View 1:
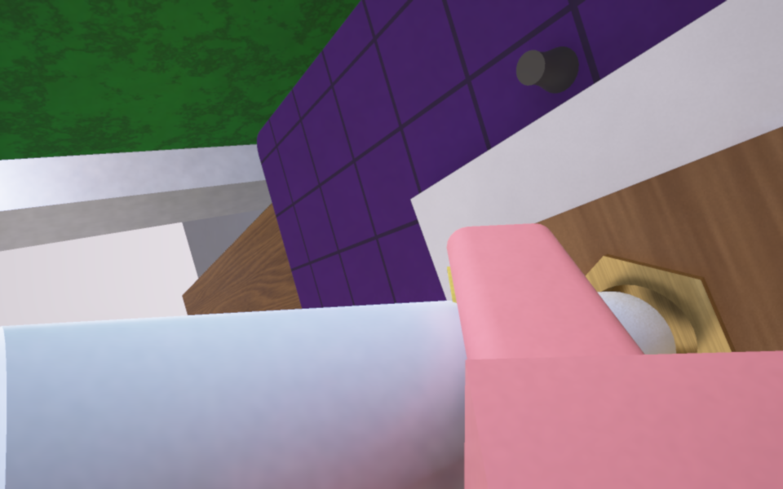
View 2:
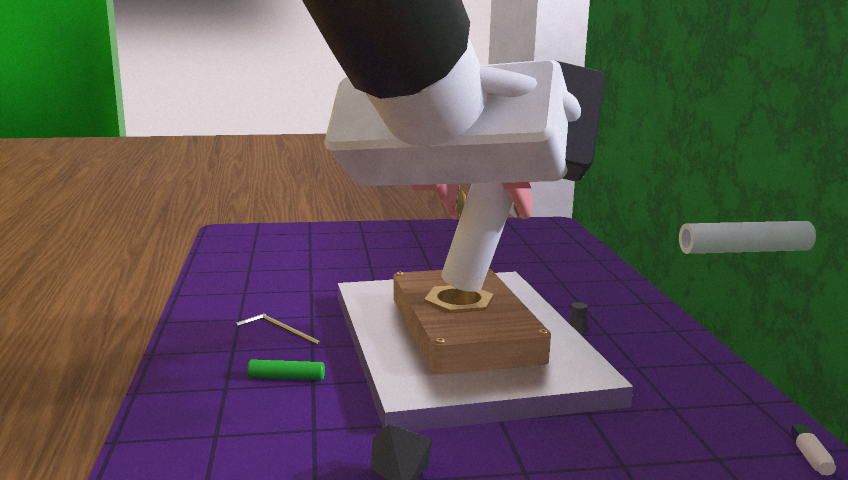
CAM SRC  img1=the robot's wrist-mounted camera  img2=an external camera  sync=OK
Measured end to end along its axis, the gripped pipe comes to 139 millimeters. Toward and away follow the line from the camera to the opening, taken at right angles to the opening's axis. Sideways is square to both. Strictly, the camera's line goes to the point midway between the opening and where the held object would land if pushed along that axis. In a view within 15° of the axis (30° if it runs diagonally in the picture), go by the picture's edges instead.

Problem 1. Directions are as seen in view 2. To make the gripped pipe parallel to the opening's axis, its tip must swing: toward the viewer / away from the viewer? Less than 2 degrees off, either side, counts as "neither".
toward

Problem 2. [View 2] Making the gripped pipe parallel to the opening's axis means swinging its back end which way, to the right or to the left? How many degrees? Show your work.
Tip at (461, 280)
50 mm back along its center line: (482, 221)
If it were straight, that would be at (464, 215)
The difference has a component of 18.0 px to the right
At about 1.38 px/mm, that's 18.0 / 1.38 = 13.0 mm
Its back end leans asin(13.0 / 50) = 15° that way, so its tip points to the left
=> 15 degrees left

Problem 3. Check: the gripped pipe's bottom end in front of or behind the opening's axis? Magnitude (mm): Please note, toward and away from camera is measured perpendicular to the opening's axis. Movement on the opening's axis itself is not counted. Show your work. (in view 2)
View 2: tip at (461, 280), opening at (459, 296)
View 1: tip at (614, 344), opening at (635, 335)
Let g be the gap along the axis, d the offset away from view 2's camera, and s the offset to the right in view 2
s ≈ 1.5 mm
In view 2 it looks 12.4 mm out along the axis: 0.93 g + 0.37 d = 12.4
In view 1 it looks -1.7 mm across the axis (down is positive): -0.71 d - 0.7 s = -1.7
Solving: g = 13.0 mm, d = 0.9 mm
=> 0.9 mm behind

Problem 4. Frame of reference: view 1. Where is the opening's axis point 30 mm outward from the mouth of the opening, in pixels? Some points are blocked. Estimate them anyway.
(590, 370)

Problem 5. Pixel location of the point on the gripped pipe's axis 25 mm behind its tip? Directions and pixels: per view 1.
(582, 354)

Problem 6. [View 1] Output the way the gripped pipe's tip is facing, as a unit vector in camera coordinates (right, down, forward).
[0.71, 0.06, 0.70]

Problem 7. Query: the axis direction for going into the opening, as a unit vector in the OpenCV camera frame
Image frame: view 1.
[0.77, -0.20, 0.60]

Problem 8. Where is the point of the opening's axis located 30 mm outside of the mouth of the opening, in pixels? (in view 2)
(460, 258)

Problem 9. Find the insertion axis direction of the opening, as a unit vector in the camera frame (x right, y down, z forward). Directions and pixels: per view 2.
[-0.02, 0.95, 0.30]

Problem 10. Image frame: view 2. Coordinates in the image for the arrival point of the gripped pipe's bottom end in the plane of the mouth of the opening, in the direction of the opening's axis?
(461, 296)

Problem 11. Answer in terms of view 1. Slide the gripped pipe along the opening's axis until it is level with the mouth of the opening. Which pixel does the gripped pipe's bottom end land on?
(632, 330)

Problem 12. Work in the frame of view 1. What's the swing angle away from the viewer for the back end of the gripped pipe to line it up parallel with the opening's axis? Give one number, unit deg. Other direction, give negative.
16

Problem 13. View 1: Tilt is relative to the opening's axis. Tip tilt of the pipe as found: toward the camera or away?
As found, the tip is tilted 16° away from the camera.
